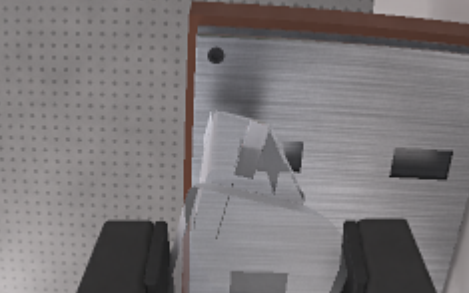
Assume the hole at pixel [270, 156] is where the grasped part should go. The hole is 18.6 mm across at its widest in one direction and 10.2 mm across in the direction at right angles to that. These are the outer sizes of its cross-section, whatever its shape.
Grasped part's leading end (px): (236, 128)
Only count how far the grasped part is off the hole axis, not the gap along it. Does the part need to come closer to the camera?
No.
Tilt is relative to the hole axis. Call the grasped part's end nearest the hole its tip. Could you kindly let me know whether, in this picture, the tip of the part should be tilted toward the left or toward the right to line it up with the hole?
The tip should be tilted toward the right.
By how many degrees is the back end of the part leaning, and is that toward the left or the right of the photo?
2°, toward the right.
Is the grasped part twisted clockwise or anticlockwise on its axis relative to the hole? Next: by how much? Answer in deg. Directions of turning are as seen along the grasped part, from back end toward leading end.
Clockwise, 13 degrees
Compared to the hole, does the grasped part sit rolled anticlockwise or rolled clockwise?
Clockwise
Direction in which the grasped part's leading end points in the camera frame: [-0.08, -0.42, 0.91]
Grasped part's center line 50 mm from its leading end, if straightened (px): (239, 230)
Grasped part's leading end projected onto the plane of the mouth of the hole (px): (236, 115)
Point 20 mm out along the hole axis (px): (274, 190)
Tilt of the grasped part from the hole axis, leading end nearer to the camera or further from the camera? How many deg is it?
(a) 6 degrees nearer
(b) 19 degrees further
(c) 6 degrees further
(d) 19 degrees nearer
c
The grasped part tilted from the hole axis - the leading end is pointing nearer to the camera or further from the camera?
Further
